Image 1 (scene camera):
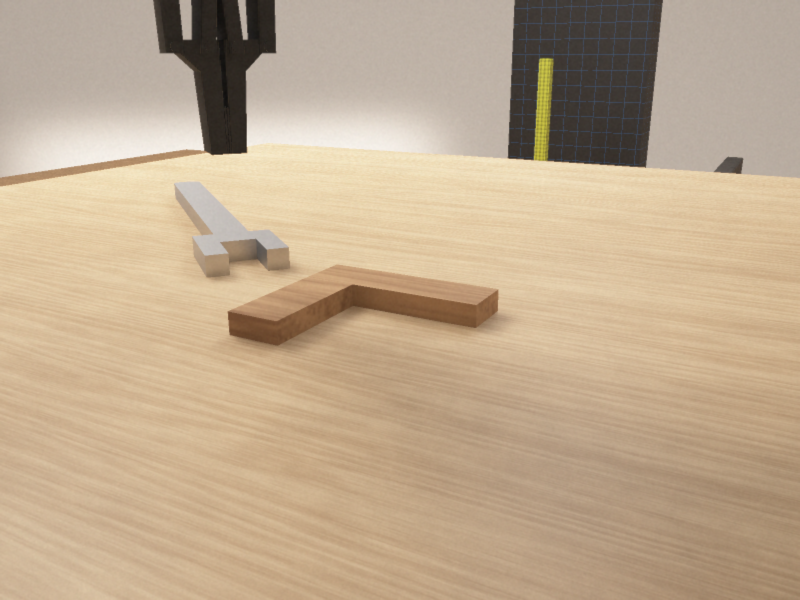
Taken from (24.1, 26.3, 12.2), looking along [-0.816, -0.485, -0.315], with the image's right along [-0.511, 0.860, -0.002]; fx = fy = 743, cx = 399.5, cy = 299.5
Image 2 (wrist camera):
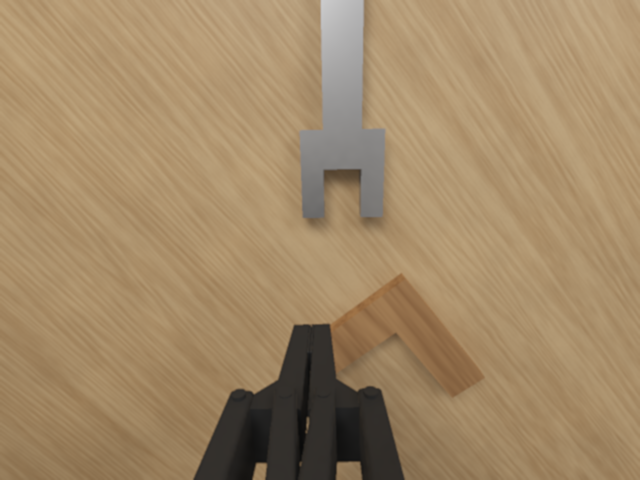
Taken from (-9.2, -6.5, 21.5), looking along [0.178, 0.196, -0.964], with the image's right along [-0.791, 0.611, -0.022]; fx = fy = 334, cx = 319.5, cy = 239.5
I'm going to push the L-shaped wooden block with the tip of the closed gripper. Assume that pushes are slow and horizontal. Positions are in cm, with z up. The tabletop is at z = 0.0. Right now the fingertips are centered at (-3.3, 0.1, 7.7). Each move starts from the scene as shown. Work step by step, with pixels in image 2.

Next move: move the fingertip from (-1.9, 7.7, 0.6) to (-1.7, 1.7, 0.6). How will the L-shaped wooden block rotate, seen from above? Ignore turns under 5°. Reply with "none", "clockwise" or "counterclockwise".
Center of mass: (395, 337)
Path: (366, 373) to (313, 315)
Looking along the push, its line passes 3.4 cm left of the center of mass.
Pushing on the left turns it clockwise.
Answer: clockwise

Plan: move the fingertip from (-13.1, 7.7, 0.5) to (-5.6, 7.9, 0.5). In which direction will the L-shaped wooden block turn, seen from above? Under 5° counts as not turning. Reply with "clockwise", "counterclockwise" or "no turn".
Center of mass: (395, 337)
Path: (502, 285) to (410, 347)
Looking along the push, its line passes 1.3 cm left of the center of mass.
Pushing on the left turns it clockwise.
Answer: clockwise

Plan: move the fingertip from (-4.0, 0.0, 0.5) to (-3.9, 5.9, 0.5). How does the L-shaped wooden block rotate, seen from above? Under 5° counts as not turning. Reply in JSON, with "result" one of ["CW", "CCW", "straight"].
Center of mass: (395, 337)
Path: (324, 276) to (374, 339)
Looking along the push, its line passes 1.3 cm right of the center of mass.
Pushing on the right turns it counterclockwise.
Answer: {"result": "CCW"}
